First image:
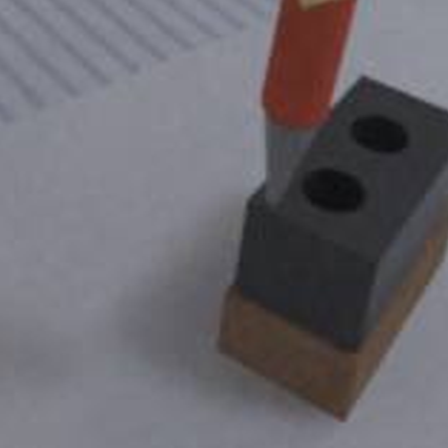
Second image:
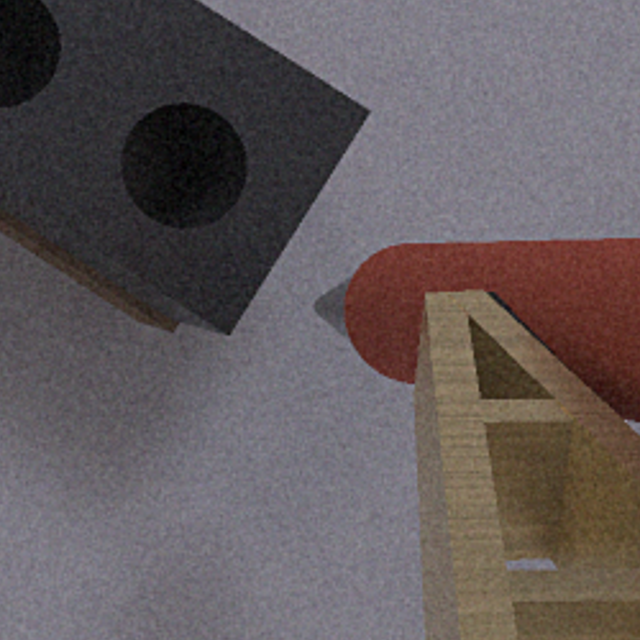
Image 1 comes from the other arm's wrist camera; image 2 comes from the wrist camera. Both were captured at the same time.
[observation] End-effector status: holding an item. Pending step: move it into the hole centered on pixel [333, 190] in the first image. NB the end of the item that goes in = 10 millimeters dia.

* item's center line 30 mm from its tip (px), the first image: [305, 58]
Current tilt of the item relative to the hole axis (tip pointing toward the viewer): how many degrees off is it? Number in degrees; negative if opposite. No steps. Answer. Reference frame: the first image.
0
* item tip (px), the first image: [272, 200]
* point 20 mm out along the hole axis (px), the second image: [244, 163]
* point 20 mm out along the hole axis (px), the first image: [351, 103]
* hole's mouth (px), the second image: [184, 165]
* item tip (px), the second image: [324, 306]
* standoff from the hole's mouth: 6.4 mm
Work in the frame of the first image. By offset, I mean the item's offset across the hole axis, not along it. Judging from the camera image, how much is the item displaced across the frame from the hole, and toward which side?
10.2 mm toward the left
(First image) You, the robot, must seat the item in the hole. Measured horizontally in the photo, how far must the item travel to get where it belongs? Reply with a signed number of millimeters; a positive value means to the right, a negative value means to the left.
+10.2 mm
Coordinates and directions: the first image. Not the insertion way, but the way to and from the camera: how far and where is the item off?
13.7 mm too close to the camera
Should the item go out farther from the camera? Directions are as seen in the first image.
Yes
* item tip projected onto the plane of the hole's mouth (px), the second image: [302, 302]
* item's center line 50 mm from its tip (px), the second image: [592, 326]
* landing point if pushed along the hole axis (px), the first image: [267, 228]
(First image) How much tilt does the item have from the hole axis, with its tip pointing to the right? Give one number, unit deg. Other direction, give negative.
-3
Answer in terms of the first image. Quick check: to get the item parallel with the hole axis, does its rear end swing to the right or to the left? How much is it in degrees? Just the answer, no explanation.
left, 3°
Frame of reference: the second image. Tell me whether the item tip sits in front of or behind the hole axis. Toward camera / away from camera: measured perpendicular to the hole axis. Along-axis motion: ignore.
behind
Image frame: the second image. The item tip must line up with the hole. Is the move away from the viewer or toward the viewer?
toward
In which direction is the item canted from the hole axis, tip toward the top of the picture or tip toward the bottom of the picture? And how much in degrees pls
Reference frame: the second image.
down, 2°
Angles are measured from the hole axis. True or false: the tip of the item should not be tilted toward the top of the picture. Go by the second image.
False
